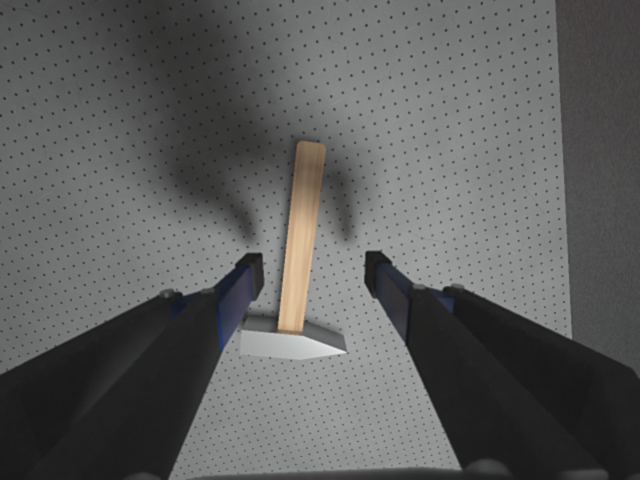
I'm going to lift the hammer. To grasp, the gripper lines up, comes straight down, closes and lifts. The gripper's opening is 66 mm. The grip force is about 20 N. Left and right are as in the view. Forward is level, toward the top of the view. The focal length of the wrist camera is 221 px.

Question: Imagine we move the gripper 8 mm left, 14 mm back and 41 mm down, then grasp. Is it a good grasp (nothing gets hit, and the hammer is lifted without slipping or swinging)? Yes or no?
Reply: Yes

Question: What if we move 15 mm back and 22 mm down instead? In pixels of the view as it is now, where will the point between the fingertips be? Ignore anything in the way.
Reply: (314, 276)

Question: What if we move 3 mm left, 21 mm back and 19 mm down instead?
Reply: (310, 286)

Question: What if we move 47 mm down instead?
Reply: (314, 250)

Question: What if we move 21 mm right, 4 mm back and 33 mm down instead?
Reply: (340, 259)
